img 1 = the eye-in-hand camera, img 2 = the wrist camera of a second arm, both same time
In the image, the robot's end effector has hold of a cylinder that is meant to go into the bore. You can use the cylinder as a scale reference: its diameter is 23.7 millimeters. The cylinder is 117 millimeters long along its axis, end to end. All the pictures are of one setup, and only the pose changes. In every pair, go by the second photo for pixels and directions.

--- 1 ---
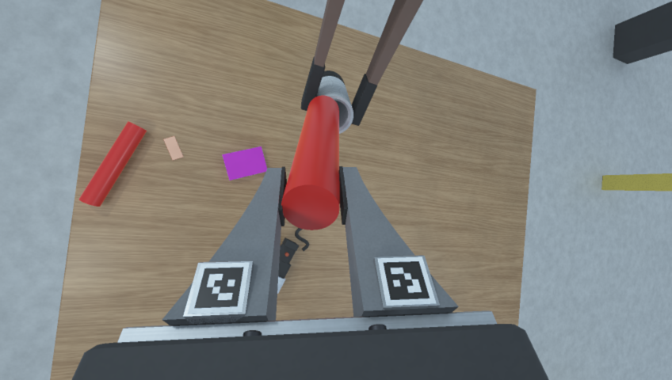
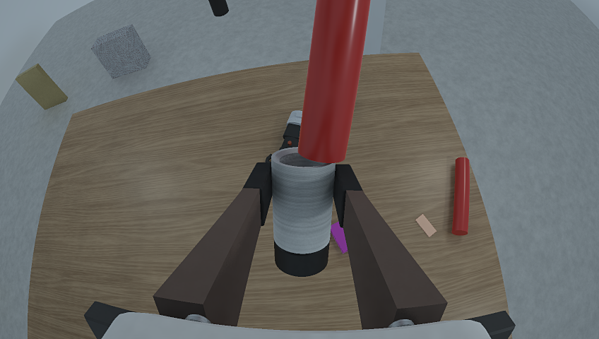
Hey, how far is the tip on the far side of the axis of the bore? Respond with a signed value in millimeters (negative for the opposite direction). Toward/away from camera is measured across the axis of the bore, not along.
-3
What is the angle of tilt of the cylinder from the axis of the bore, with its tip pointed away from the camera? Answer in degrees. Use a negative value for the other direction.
2

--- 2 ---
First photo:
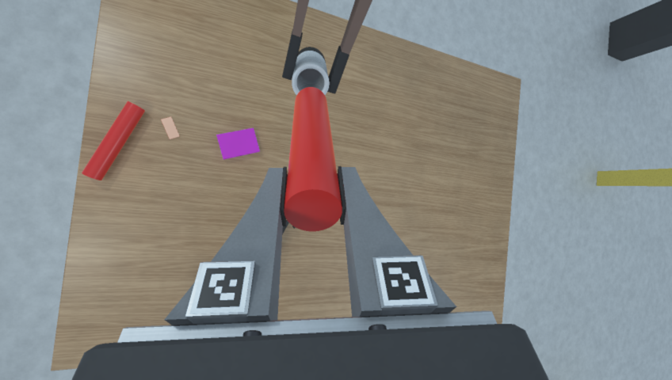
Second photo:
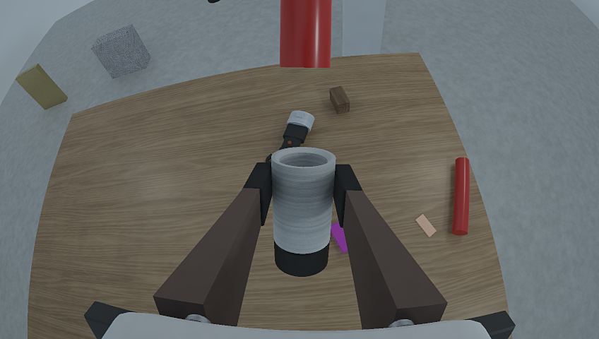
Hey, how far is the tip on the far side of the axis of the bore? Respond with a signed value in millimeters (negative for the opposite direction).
0
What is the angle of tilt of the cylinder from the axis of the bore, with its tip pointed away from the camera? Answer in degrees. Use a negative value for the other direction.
0

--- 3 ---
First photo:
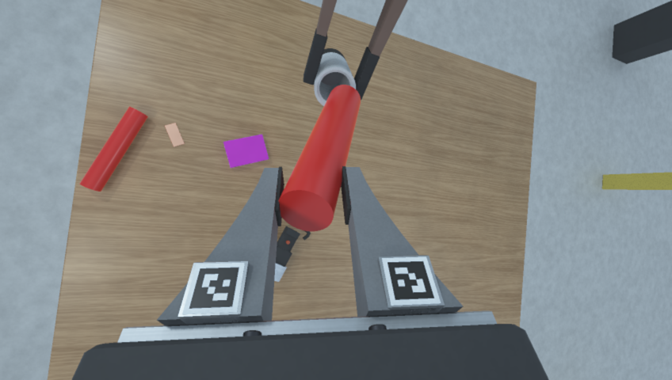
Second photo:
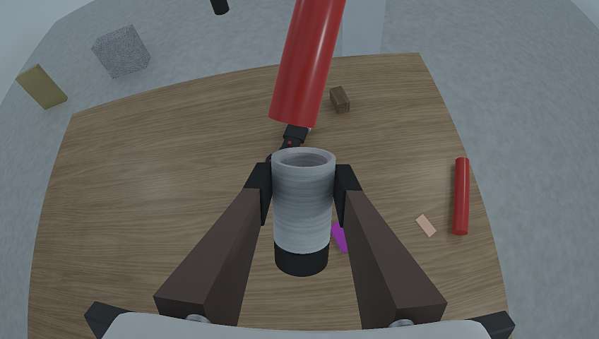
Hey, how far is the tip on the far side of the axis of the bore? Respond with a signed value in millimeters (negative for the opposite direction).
1
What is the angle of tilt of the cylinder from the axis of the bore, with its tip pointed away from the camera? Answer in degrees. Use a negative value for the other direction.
-6

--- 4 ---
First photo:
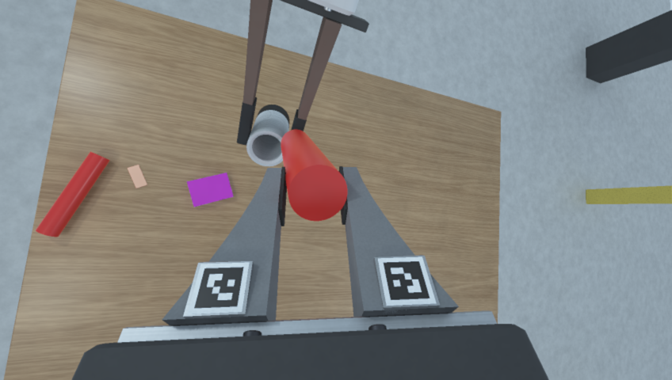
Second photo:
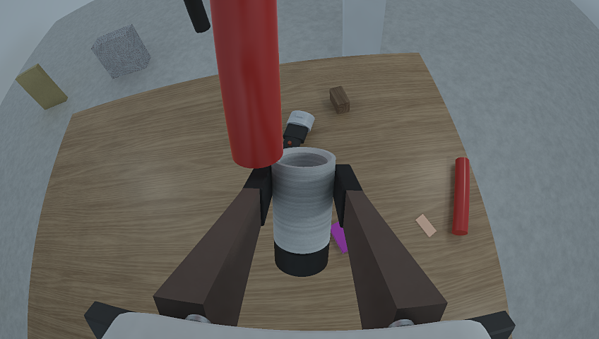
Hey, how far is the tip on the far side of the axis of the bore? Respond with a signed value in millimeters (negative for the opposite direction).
-12
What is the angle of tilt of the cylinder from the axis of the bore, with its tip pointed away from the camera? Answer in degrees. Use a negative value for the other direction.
17

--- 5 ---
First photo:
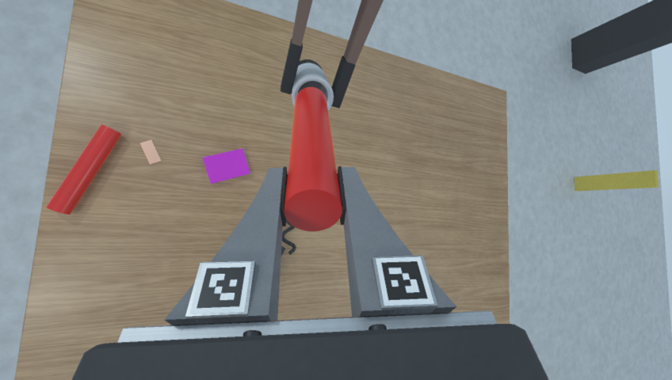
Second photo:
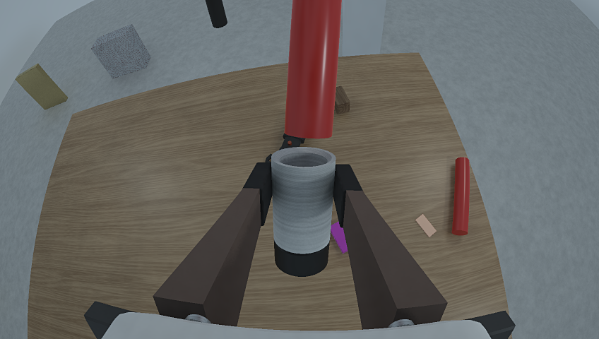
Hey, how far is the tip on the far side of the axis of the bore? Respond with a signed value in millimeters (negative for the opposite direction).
1
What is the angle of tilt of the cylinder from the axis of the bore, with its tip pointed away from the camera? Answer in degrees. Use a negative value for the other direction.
-5
